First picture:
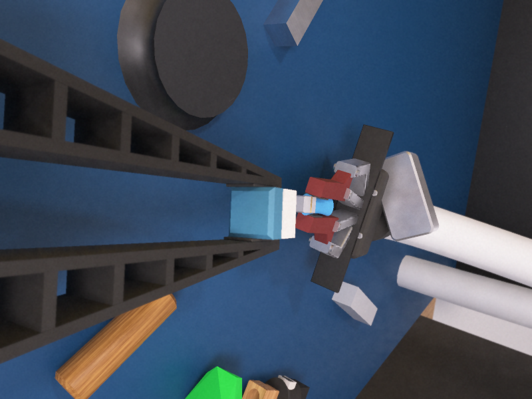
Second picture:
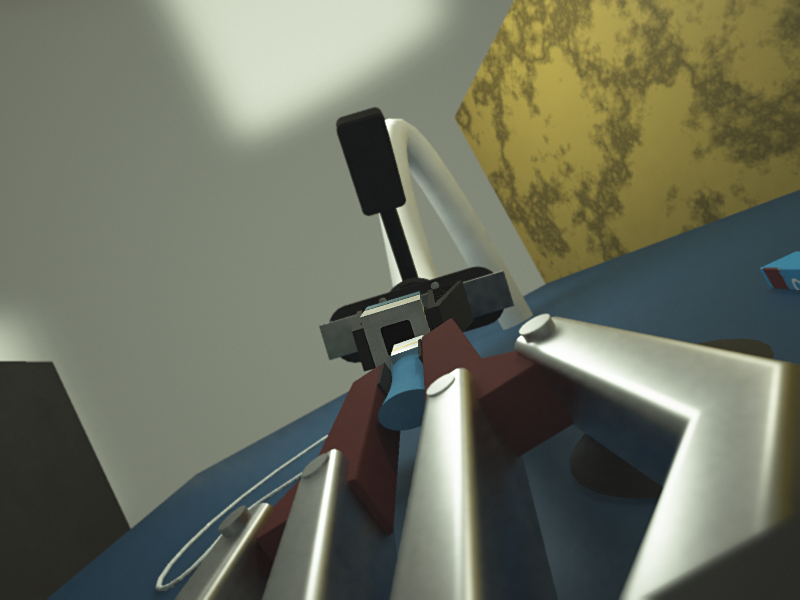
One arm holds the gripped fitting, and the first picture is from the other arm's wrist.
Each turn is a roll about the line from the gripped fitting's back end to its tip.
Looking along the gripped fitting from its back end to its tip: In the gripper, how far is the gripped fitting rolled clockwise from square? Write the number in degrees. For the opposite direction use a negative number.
14
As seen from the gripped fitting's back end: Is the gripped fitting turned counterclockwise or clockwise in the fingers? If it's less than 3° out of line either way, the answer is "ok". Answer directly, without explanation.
Clockwise
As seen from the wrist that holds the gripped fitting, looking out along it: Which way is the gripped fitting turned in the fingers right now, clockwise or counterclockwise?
Clockwise
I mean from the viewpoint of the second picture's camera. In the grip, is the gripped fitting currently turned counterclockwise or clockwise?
Clockwise
